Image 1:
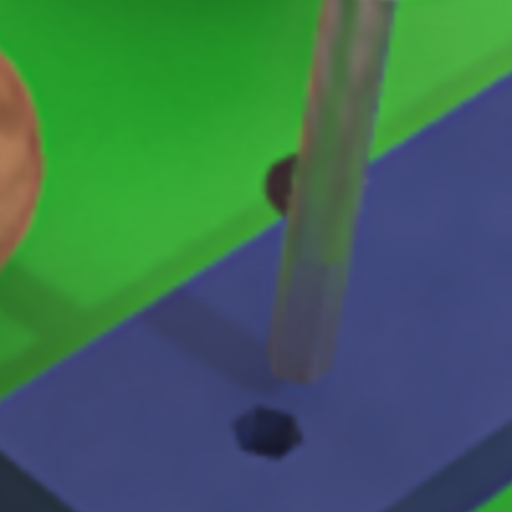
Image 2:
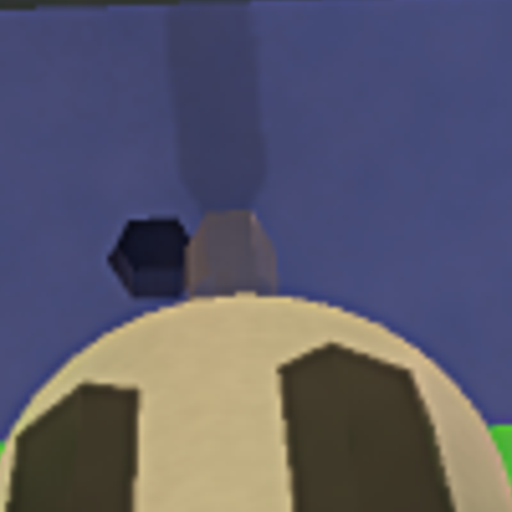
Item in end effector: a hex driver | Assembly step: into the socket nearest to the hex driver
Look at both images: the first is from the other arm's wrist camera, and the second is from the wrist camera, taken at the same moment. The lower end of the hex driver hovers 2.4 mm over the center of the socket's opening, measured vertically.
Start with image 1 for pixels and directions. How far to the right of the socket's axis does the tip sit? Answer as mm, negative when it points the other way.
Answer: 1.1
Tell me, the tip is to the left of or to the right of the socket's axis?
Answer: right
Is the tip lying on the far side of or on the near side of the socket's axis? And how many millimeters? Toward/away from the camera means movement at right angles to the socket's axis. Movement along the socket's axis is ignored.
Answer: far side, 3.5 mm
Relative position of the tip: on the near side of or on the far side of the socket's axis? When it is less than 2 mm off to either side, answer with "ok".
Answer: far side
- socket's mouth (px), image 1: (266, 432)
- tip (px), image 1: (297, 364)
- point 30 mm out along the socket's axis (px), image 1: (331, 39)
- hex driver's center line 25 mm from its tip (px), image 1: (353, 37)
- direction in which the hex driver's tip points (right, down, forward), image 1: [-0.07, 0.69, 0.72]
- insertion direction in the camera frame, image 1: [-0.07, 0.69, 0.72]
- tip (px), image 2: (230, 246)
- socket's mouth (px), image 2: (154, 259)
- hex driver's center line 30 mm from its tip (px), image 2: (245, 489)
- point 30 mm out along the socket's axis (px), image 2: (148, 499)
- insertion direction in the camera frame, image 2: [0.00, -0.19, 0.98]
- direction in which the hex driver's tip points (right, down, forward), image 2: [0.00, -0.19, 0.98]
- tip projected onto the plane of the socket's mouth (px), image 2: (229, 231)
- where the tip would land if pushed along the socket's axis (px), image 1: (292, 393)
